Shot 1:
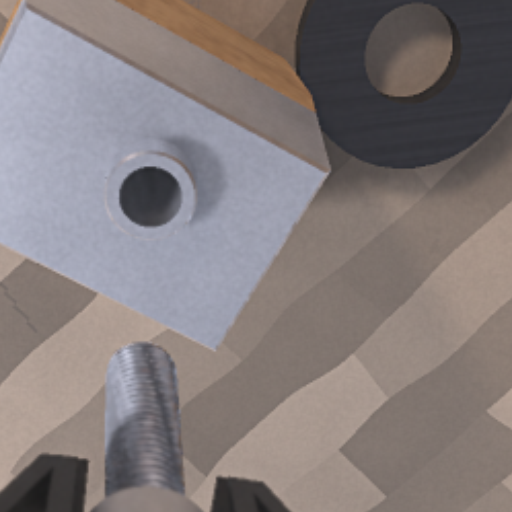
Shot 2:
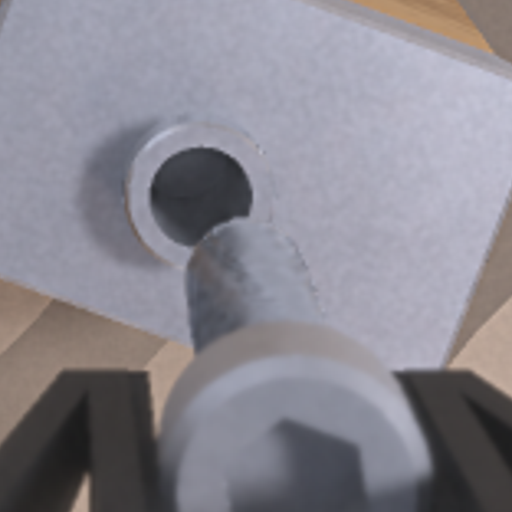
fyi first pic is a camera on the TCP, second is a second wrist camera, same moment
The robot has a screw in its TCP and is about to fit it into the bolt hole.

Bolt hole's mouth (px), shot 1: (150, 197)
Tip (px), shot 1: (141, 371)
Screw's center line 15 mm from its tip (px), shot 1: (143, 438)
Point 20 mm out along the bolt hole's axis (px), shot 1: (147, 255)
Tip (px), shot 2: (246, 277)
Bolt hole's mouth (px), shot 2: (200, 197)
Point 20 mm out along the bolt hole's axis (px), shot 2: (219, 246)
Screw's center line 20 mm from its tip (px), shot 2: (266, 364)
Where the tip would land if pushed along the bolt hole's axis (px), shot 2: (198, 160)
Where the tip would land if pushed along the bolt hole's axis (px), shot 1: (148, 219)
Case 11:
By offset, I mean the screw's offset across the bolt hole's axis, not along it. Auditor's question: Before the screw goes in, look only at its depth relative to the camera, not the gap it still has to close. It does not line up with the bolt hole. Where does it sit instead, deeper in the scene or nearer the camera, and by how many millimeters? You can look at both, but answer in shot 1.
Deeper in the scene, 3 mm
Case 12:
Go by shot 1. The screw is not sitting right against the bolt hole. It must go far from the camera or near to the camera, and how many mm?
Near to the camera, by 3 mm.
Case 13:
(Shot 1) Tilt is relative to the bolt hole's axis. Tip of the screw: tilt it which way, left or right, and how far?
2° to the right
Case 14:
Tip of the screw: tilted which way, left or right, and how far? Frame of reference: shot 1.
2° to the left
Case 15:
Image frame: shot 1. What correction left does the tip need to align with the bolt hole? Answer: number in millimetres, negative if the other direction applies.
0
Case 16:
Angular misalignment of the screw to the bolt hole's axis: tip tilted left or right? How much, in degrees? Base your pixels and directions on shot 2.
2 degrees right
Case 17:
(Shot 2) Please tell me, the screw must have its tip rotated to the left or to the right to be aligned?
To the left.
